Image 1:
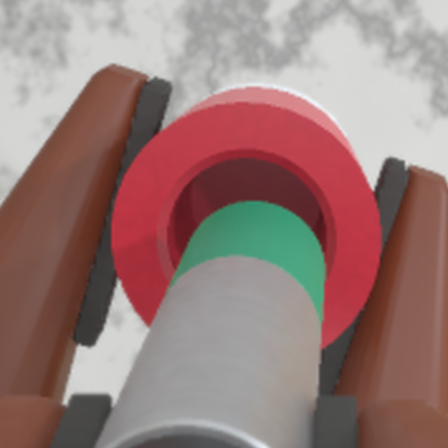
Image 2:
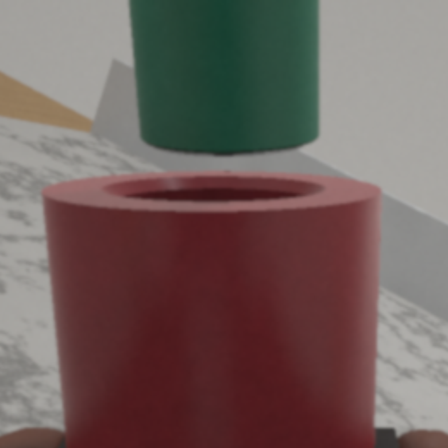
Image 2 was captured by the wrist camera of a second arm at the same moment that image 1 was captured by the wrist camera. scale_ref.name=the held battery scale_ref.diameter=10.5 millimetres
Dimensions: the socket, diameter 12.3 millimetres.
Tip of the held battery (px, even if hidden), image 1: (255, 269)
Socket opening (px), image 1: (247, 240)
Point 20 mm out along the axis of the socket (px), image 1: (236, 290)
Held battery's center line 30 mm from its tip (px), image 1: (218, 417)
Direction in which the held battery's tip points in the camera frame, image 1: [-0.01, -0.35, 0.94]
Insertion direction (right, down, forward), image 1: [-0.05, -0.26, 0.96]
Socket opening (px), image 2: (215, 187)
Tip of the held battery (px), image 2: (231, 141)
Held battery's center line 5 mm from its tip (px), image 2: (227, 51)
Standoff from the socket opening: 0.003 m
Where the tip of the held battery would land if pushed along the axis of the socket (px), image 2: (232, 190)
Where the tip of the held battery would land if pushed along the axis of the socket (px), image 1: (256, 263)

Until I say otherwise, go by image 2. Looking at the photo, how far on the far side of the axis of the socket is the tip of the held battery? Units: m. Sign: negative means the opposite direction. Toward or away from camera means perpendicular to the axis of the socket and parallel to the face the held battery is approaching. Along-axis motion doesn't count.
-0.002

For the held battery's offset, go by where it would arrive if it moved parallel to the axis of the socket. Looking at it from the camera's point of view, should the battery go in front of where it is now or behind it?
behind

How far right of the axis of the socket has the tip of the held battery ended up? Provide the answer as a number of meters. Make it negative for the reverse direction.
+0.001

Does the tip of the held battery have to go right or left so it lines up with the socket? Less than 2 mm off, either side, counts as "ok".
ok

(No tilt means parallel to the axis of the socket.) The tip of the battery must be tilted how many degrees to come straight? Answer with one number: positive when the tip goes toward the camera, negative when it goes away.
+5.4°
